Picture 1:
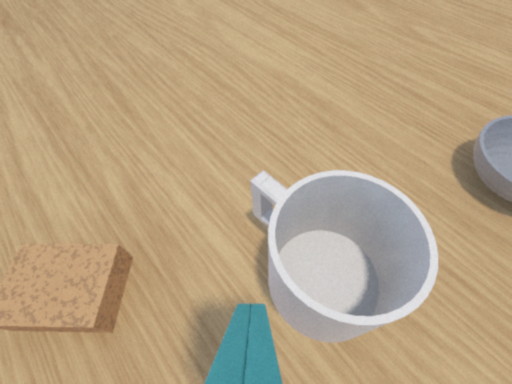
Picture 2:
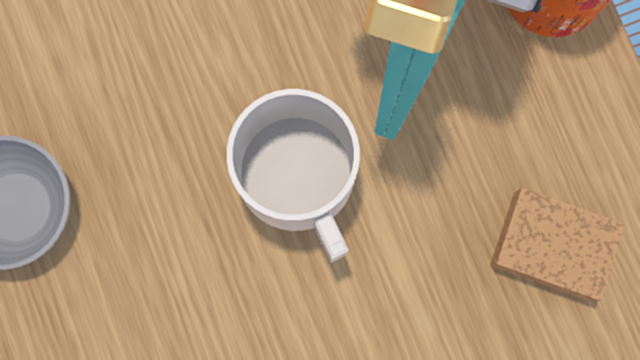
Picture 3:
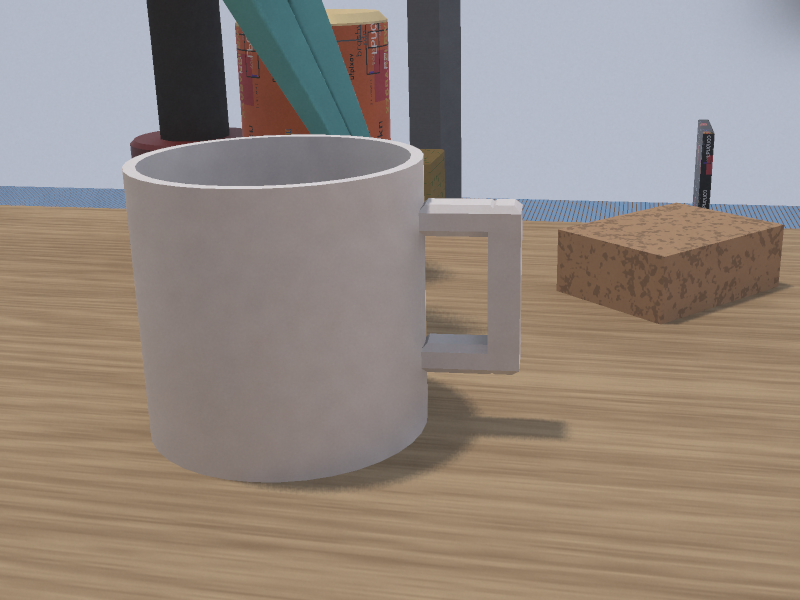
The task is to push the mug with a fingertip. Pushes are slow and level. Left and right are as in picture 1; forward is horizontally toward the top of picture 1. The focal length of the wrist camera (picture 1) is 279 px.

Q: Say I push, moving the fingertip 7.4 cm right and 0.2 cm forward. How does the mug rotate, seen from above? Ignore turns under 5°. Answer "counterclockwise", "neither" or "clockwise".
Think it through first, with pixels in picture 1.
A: The push goes from (251, 309) to (402, 303).
In picture 1, it goes mostly right.
The center of mass is at (325, 259). Projected to the push's height, it's at (335, 238).
The push's line passes below the center of mass.
Pushing right, below the center of mass, turns it counterclockwise.
Answer: counterclockwise
